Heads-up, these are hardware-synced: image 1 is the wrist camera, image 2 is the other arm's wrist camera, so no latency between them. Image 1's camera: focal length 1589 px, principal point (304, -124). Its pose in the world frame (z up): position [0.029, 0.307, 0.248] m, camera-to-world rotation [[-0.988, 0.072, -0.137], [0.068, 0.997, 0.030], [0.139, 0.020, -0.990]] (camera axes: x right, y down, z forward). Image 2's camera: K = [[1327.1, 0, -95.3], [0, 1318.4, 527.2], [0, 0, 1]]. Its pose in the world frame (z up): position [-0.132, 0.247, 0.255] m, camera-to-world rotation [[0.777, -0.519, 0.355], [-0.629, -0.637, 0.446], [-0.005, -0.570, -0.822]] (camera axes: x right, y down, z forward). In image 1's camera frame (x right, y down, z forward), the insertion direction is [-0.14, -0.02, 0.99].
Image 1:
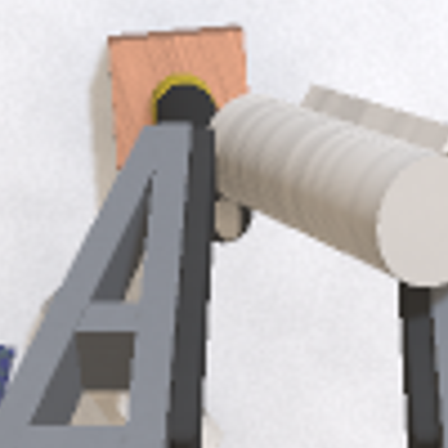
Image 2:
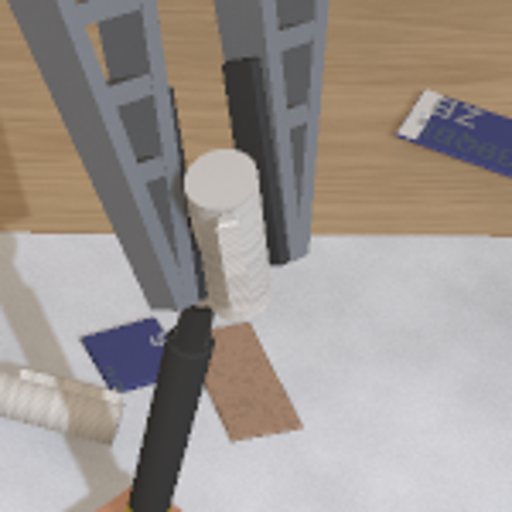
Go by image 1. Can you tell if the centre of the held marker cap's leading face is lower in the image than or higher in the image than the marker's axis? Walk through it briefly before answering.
Leading end at (250, 147), marker at (230, 230)
Gap along the axis ≈ 3.3 mm
Pushed straight on, it lands at (246, 141)
Its miss has a component of 89.0 px up in the image
Scale that way ≈ 9.78 px/mm
Offset = 89.0 / 9.78 = 9.1 mm
Final answer: higher
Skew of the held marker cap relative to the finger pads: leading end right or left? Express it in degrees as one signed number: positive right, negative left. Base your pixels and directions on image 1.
-29
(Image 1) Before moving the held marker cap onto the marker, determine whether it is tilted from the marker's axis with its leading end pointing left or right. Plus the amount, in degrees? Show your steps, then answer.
Leading end at (250, 147)
30 mm back along its center line: (413, 213)
If it were straight, that would be at (289, 217)
The difference has a component of 128.7 px right
At about 12.01 px/mm, that's 128.7 / 12.01 = 10.7 mm
Its tail end leans asin(10.7 / 30) = 21° that way, so its leading end points left
Final answer: 21 degrees left
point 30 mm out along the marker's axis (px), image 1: (264, 317)
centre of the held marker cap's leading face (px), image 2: (239, 294)
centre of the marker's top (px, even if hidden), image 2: (207, 273)
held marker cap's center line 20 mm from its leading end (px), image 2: (228, 228)
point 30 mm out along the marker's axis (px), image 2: (241, 136)
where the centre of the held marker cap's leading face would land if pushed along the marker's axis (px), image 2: (235, 308)
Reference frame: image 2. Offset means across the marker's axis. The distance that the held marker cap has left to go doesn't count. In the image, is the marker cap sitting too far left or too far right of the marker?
Right
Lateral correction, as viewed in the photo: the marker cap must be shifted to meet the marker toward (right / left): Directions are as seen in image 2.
Left
